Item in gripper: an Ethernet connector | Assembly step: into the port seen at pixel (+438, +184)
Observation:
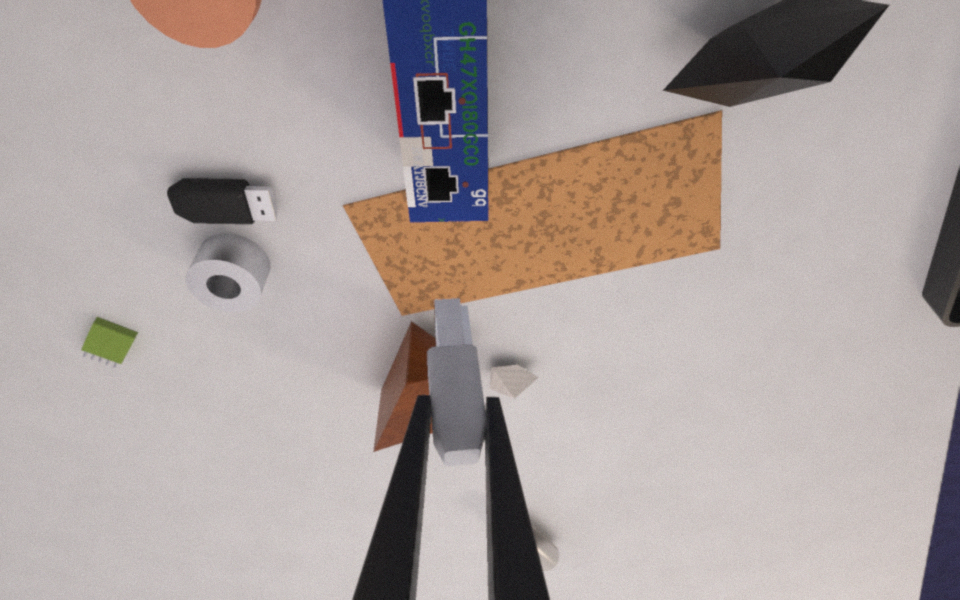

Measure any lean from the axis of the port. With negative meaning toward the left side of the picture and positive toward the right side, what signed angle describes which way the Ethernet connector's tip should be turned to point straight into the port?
+6.6°

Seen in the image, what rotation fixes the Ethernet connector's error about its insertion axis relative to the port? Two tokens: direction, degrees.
anticlockwise 3.6

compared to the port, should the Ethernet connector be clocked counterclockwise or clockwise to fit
counterclockwise

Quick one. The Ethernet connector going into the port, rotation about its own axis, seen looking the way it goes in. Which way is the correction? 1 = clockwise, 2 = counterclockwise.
2

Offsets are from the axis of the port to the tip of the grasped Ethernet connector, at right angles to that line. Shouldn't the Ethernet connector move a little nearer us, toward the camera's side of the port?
Yes

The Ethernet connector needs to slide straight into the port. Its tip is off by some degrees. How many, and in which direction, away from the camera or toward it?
8.3 degrees, toward the camera.

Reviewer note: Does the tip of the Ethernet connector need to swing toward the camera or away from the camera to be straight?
The tip needs to swing 8.3° away from the camera.

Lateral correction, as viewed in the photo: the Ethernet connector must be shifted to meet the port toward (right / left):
Left

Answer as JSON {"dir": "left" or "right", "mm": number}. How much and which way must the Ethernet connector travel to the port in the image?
{"dir": "left", "mm": 4}
